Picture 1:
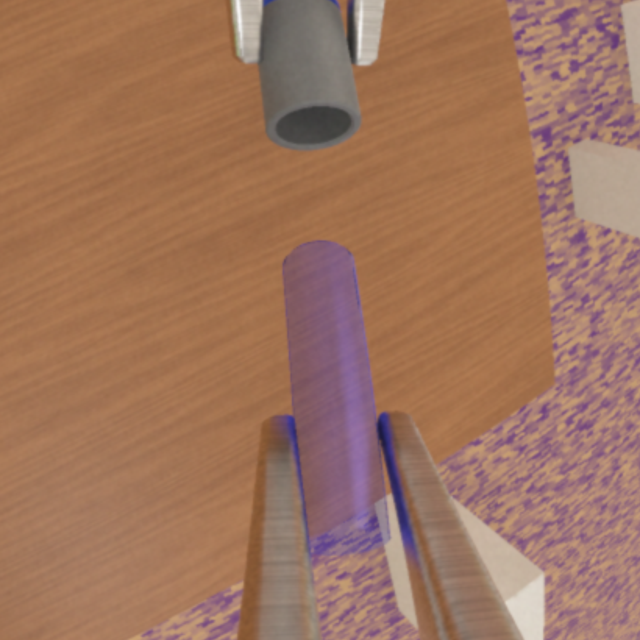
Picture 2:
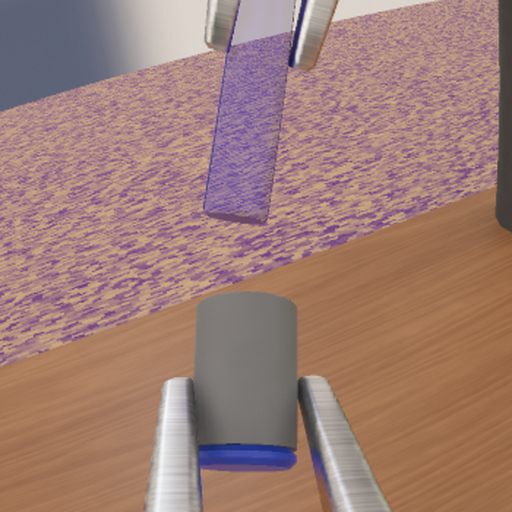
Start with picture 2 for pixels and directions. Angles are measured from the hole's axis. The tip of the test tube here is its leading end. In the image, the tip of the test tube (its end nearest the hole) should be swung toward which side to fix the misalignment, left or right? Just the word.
right
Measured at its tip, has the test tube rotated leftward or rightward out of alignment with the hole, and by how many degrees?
Leftward, 8.3°
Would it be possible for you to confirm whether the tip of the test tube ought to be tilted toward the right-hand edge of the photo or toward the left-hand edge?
It ought to be tilted toward the right-hand edge.
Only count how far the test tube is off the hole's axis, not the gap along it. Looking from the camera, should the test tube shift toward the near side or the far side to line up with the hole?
Near side
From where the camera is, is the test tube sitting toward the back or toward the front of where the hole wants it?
back
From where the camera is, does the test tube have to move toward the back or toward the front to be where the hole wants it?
front
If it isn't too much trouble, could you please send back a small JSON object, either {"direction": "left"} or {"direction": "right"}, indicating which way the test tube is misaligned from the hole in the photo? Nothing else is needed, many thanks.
{"direction": "left"}
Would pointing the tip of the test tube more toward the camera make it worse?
No
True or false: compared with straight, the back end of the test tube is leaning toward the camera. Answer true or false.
true
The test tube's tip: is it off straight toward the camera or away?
Away, by 17.5°.
